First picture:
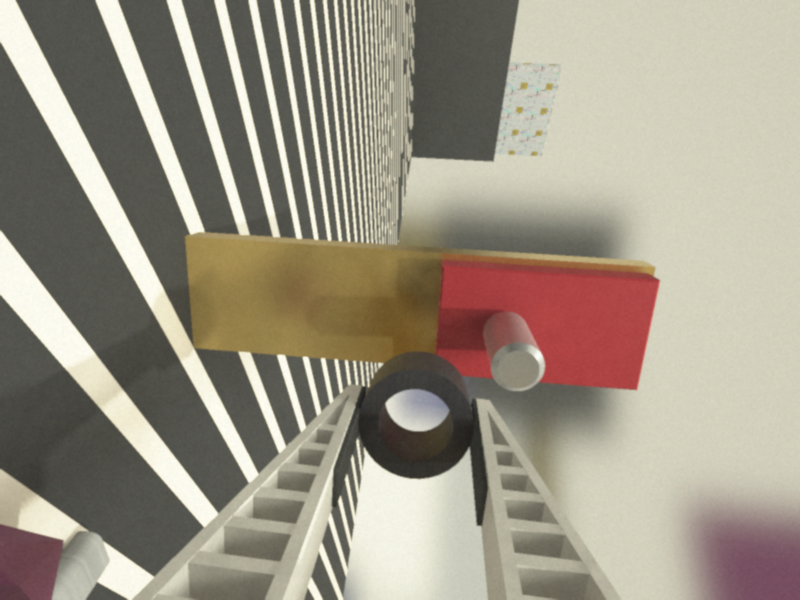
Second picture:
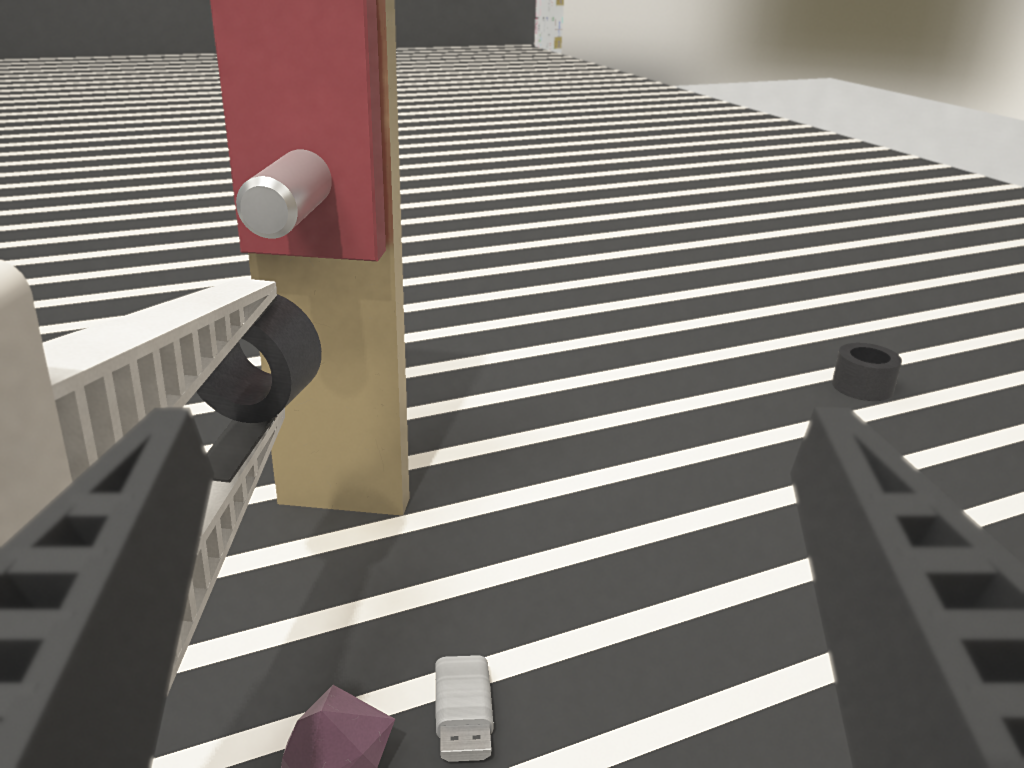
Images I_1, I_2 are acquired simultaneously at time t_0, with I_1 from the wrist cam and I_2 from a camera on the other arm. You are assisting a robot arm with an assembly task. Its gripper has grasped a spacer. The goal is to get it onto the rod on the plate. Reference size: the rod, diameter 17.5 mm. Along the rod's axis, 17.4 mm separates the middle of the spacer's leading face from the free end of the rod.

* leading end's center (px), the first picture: [418, 400]
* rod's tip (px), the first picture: [518, 369]
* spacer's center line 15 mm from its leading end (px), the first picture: [416, 420]
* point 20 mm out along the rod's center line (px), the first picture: [528, 398]
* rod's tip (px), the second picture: [264, 210]
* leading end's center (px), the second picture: [270, 342]
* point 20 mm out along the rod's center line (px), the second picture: [236, 232]
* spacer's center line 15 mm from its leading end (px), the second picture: [243, 365]
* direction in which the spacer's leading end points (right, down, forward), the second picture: [0.25, -0.45, 0.86]
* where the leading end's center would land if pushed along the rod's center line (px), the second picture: [291, 317]
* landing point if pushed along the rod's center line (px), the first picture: [420, 375]

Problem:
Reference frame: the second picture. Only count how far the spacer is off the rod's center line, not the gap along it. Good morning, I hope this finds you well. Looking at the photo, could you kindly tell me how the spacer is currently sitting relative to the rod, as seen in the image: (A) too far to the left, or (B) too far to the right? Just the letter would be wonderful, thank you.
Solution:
B

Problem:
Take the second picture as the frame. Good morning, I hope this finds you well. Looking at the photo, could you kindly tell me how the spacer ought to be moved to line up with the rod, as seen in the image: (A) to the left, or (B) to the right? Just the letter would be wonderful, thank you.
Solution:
A

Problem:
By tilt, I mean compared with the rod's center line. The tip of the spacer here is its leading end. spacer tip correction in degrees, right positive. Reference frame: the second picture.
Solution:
-7.6

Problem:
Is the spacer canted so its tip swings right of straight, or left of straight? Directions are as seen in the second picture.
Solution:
Right

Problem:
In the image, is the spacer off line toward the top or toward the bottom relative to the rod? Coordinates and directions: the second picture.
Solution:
Toward the bottom

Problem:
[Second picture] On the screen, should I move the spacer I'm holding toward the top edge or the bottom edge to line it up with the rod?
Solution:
top
